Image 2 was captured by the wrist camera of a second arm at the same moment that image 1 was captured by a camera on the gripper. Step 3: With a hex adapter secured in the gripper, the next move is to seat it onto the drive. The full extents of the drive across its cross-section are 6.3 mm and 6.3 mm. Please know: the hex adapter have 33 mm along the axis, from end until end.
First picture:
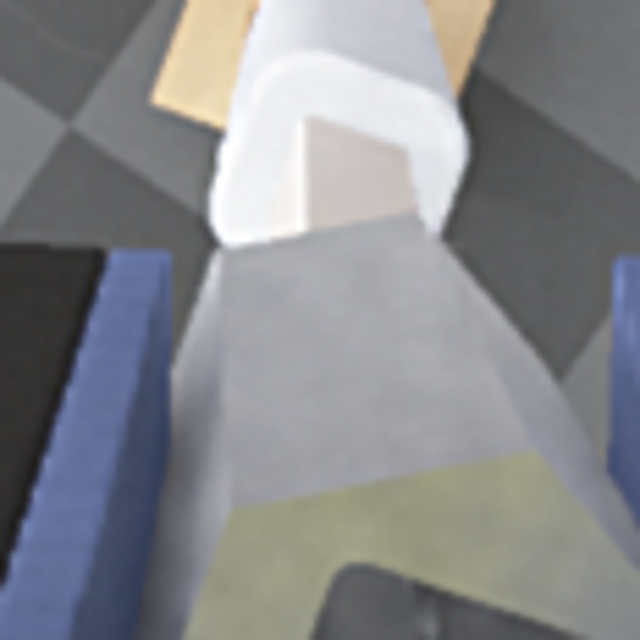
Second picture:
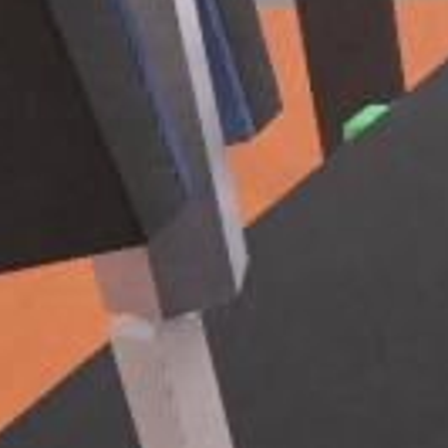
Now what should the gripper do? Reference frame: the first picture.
Tilt the hex adapter's back end 3 degrees to the left, pivoting on its leading end. Move the hex adapter 0.0033 m further from the camera. Then push it straight on.
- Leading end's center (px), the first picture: (345, 398)
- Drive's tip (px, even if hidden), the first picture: (346, 472)
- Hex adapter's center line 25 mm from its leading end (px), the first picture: (400, 623)
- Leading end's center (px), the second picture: (178, 287)
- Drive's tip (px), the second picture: (150, 312)
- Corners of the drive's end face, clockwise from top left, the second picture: (111, 321), (148, 296), (190, 303), (153, 328)
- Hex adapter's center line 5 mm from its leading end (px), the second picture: (165, 235)
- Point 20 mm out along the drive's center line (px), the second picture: (91, 93)
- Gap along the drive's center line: 0.0023 m
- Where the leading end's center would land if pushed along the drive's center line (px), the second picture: (184, 310)
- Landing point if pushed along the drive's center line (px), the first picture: (345, 381)
